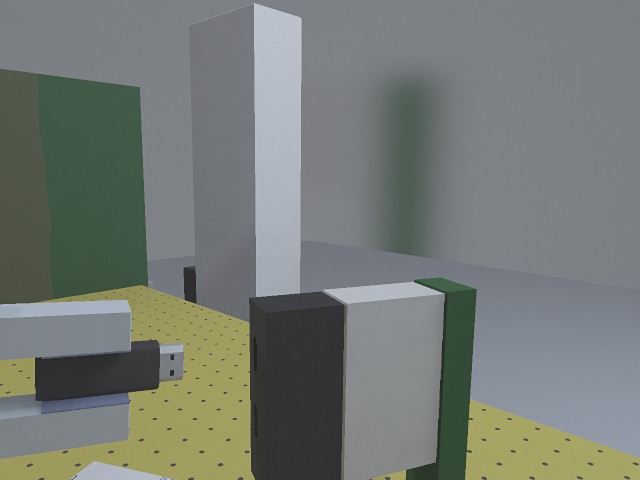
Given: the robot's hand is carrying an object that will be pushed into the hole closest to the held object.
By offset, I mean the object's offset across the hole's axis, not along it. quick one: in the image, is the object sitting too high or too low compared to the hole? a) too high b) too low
a
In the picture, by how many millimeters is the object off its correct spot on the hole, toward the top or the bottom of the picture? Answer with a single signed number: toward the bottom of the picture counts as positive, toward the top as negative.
-1.0 mm
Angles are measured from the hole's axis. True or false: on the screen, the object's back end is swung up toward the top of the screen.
True
